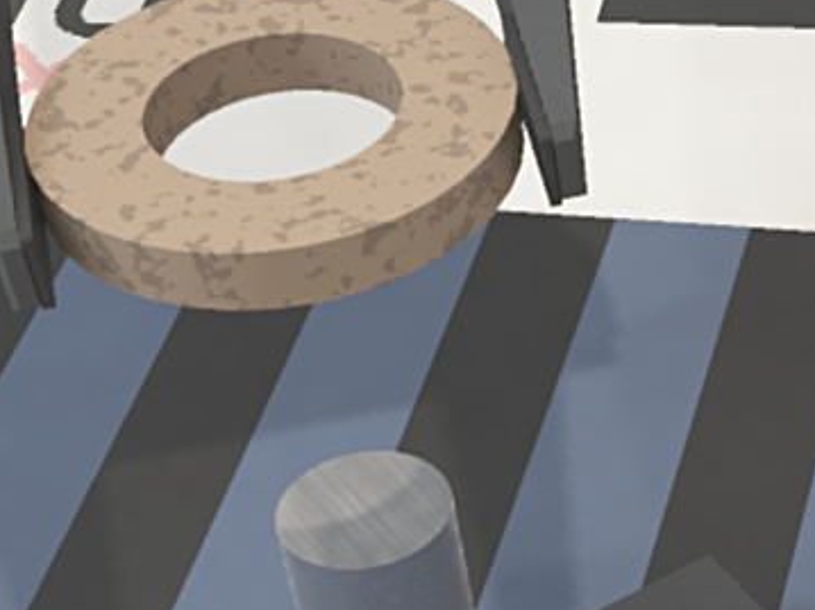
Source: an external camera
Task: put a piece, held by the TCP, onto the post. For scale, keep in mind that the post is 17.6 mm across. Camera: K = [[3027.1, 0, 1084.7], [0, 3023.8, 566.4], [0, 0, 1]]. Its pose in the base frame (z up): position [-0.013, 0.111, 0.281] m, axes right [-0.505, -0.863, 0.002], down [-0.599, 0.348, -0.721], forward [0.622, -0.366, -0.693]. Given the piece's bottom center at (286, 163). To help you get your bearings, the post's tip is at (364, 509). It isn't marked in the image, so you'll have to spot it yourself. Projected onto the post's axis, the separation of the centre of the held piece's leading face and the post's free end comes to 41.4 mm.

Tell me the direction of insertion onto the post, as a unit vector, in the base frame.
[0.00, 0.00, -1.00]

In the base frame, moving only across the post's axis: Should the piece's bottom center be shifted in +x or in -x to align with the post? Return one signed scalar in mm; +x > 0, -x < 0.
-2

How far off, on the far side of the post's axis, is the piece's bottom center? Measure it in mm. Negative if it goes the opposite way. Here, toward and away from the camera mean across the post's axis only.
2

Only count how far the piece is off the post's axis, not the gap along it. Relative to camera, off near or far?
Far

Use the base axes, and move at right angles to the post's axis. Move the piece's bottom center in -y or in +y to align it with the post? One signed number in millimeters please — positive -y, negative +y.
0

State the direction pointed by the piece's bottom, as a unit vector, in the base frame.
[0.00, 0.00, -1.00]
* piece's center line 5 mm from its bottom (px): (276, 118)
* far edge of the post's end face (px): (351, 453)
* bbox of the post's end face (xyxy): [275, 451, 451, 569]
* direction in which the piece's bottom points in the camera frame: [0.00, 0.72, 0.69]
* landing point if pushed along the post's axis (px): (360, 496)
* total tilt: 0.1 deg
